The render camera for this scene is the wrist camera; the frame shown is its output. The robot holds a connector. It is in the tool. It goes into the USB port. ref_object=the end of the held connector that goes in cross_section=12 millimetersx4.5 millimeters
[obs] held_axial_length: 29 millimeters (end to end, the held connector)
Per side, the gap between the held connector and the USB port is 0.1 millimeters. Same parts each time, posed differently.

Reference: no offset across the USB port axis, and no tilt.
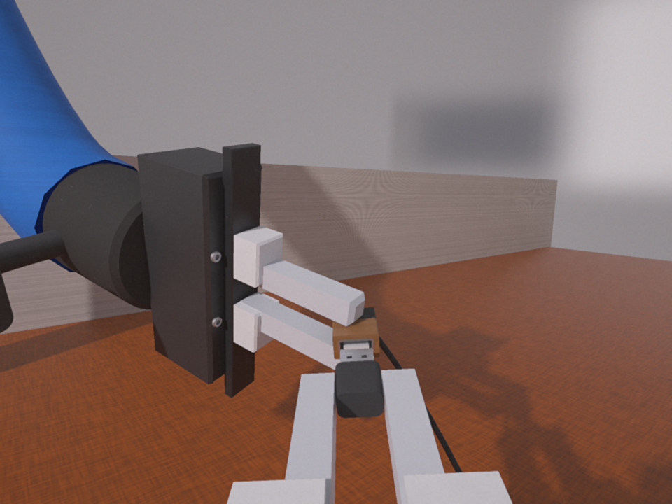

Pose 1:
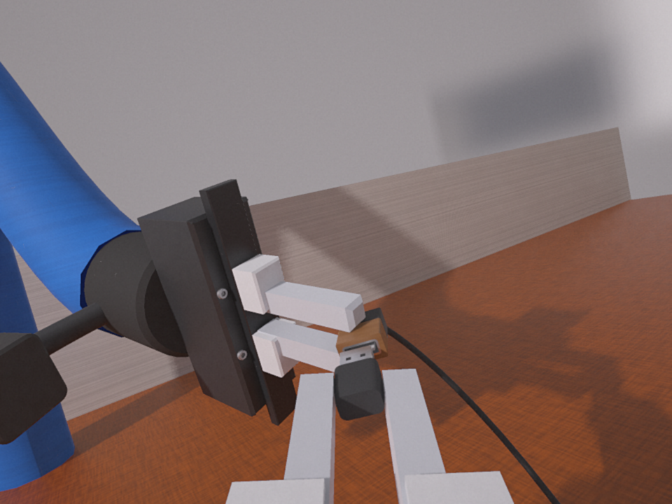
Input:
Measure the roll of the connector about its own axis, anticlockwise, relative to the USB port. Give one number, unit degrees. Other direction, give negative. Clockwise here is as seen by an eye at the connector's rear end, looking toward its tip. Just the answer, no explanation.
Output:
-3
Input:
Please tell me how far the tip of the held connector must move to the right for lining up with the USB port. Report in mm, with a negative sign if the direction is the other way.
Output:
1.7
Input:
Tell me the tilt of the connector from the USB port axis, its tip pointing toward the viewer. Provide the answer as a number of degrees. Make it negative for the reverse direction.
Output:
1
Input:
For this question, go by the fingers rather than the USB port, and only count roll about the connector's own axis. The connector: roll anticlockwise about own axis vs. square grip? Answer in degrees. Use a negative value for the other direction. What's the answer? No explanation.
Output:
13
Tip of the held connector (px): (356, 353)
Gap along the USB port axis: 1.6 mm

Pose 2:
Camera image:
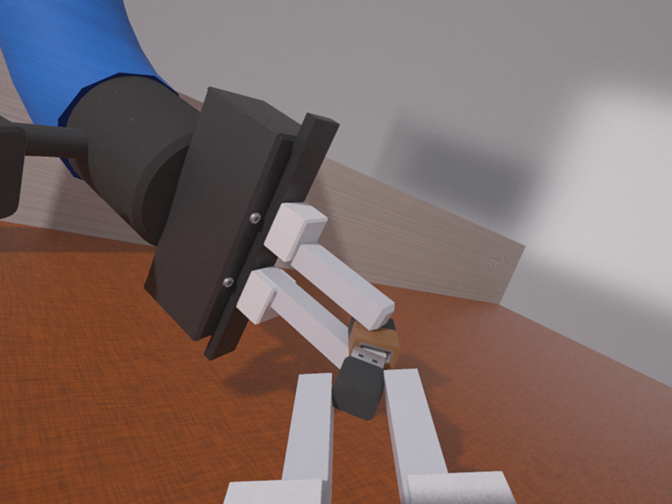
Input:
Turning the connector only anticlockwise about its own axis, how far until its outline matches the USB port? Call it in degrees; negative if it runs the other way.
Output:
1
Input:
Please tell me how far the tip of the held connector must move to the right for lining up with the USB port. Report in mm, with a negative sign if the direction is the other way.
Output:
2.4
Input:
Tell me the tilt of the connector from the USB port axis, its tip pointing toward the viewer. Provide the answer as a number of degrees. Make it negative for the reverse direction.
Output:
-5
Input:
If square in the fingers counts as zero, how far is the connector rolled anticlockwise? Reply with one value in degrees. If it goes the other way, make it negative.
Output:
-21
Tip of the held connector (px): (368, 356)
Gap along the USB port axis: 2.4 mm
